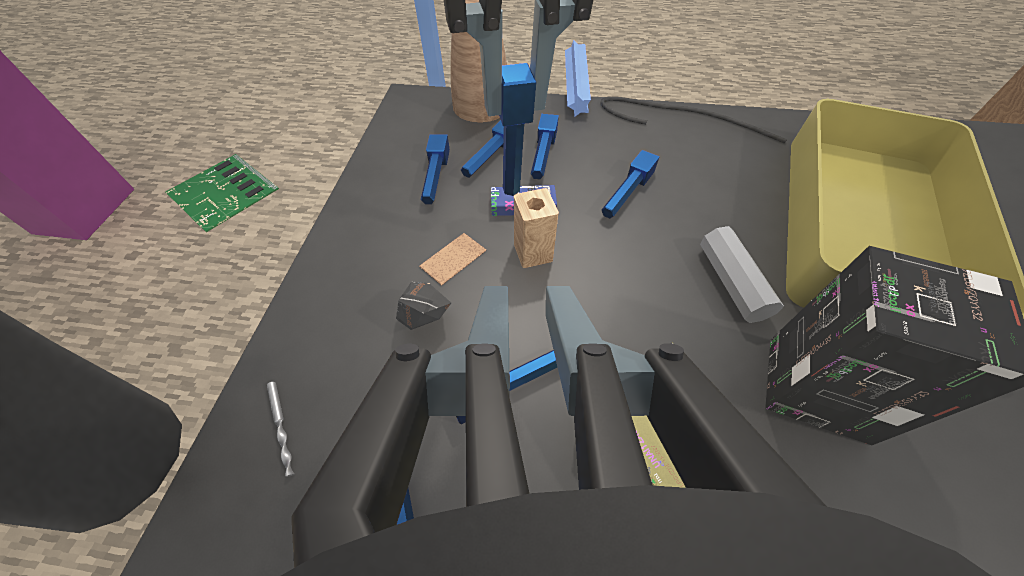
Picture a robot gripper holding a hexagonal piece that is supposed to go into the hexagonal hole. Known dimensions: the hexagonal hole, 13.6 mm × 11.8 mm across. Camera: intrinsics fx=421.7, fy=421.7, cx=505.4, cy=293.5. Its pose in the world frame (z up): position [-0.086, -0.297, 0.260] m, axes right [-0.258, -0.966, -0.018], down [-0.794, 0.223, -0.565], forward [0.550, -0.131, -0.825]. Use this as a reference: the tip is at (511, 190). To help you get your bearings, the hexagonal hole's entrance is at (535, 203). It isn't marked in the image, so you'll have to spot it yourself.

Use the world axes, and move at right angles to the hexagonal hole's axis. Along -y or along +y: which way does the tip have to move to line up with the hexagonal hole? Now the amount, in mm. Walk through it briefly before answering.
Move right ≈ 16.9 mm, along [-0.30, -0.96, 0.00]
Move to the far side ≈ 1.1 mm, along [0.96, -0.30, 0.00]
y: 16.9 × -0.96 + 1.1 × -0.3 = -16.6 mm
So: 16.6 mm -y
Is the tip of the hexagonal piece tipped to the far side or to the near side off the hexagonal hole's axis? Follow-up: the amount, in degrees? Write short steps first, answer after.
If it were straight, the hexagonal piece would be seen about 48° from end-on
It's seen about 46° from end-on
Its upper end leans 48 - 46 = 2° to the near side, so its tip points to the far side
So: 2 degrees to the far side
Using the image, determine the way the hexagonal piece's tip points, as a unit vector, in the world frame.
[0.05, 0.03, -1.00]
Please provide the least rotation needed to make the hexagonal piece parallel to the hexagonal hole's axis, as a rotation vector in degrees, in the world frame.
[-1, 3, 0]
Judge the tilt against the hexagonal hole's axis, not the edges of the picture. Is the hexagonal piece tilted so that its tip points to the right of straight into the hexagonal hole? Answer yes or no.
no
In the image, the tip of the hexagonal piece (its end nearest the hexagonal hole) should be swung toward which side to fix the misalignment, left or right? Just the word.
right
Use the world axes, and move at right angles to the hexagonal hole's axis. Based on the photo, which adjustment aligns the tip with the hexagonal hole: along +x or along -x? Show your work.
Move right ≈ 16.9 mm, along [-0.30, -0.96, 0.00]
Move to the far side ≈ 1.1 mm, along [0.96, -0.30, 0.00]
x: 16.9 × -0.3 + 1.1 × 0.96 = -4.0 mm
So: -x
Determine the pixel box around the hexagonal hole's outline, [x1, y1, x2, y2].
[526, 197, 544, 210]
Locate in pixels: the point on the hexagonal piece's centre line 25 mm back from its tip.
(512, 160)
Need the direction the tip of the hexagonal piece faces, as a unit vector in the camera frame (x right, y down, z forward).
[-0.02, 0.53, 0.85]
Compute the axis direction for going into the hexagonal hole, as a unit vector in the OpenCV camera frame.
[0.02, 0.57, 0.82]
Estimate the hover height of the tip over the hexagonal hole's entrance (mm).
12.9
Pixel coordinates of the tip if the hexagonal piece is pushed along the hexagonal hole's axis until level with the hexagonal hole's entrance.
(511, 204)
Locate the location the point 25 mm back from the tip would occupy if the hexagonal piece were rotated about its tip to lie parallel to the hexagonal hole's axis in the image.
(510, 159)
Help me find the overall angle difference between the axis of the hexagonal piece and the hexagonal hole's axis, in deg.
3
